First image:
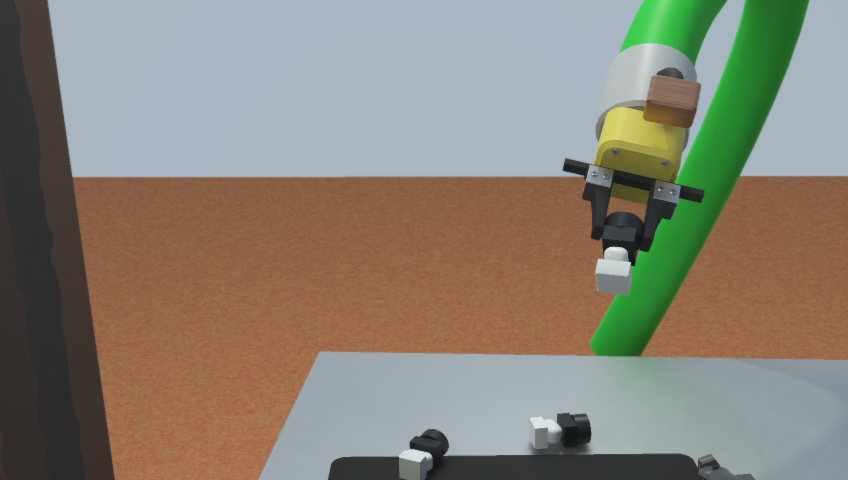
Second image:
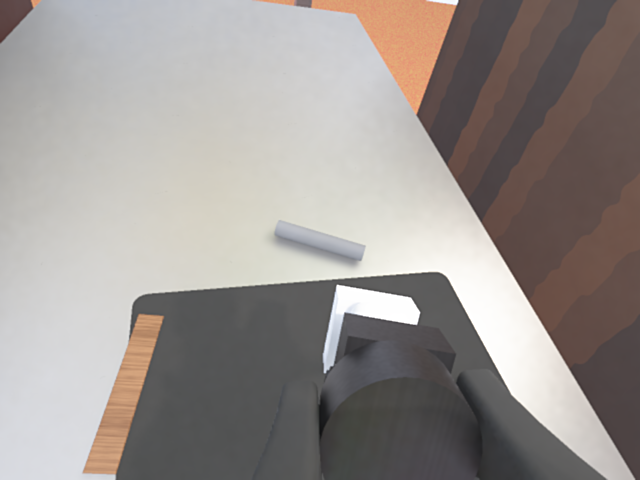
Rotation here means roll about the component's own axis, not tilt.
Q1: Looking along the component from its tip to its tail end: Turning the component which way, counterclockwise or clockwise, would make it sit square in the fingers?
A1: Clockwise

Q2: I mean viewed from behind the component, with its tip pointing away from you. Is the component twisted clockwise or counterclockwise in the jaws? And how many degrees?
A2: Clockwise, 14°

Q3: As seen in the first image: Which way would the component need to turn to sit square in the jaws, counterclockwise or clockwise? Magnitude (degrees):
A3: Clockwise, 14°

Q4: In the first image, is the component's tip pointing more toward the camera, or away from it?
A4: Toward

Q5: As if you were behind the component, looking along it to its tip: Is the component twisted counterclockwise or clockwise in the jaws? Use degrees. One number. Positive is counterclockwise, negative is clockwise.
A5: -14
